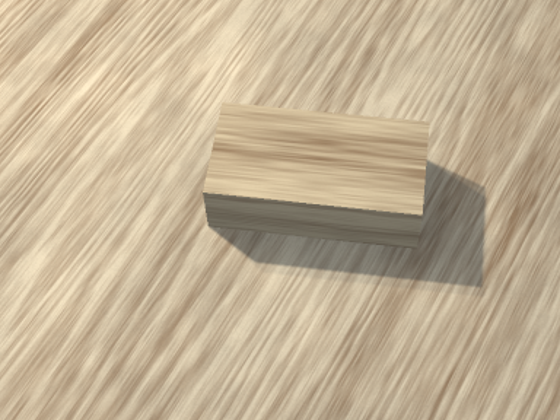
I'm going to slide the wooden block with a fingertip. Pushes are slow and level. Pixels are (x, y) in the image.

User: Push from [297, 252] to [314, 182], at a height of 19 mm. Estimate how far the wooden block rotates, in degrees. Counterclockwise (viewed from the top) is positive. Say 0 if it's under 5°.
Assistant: 0
